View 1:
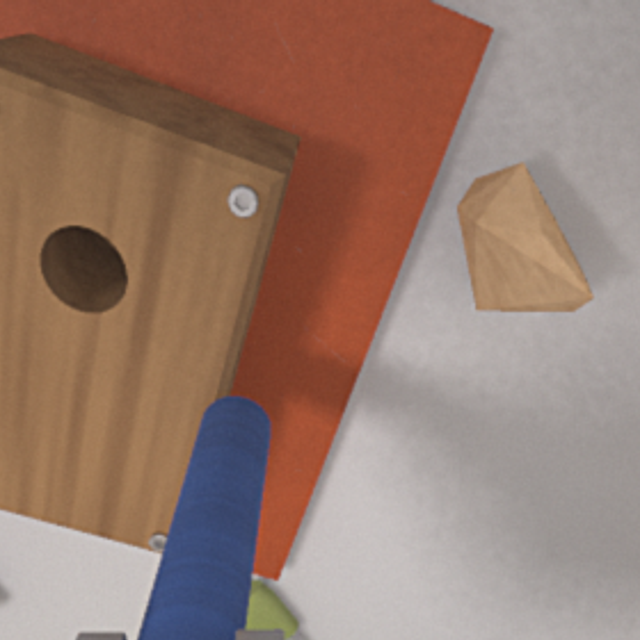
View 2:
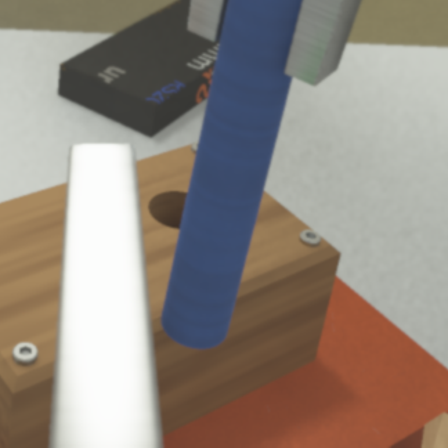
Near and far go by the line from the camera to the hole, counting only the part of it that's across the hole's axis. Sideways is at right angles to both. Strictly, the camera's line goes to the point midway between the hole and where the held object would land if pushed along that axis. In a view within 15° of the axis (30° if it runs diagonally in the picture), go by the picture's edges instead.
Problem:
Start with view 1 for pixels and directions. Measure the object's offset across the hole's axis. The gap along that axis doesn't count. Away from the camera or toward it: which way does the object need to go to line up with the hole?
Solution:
toward
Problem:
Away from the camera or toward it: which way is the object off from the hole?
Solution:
away
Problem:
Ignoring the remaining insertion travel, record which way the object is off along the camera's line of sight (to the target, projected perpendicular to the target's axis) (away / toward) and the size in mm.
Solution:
Away, 12.6 mm
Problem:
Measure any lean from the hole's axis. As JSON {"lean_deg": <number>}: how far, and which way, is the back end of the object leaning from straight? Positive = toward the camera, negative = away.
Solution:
{"lean_deg": 2}
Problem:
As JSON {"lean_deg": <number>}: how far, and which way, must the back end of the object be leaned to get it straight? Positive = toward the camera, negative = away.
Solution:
{"lean_deg": -2}
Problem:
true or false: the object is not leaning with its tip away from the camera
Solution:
false
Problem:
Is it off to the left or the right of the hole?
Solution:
right
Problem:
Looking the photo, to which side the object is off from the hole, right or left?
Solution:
Right
